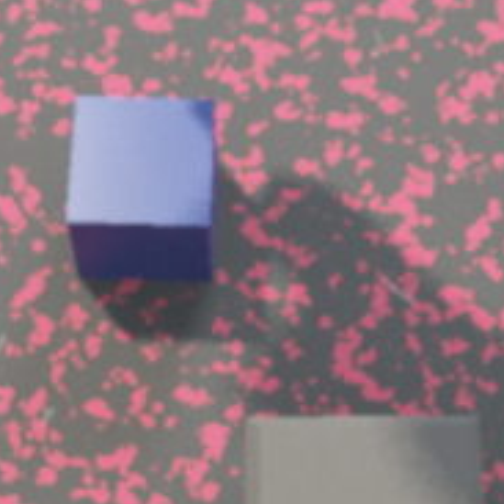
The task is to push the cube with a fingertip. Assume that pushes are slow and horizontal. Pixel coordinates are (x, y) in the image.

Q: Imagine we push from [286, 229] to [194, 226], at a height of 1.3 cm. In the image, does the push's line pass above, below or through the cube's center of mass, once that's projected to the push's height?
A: Below it

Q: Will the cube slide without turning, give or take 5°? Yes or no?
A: No
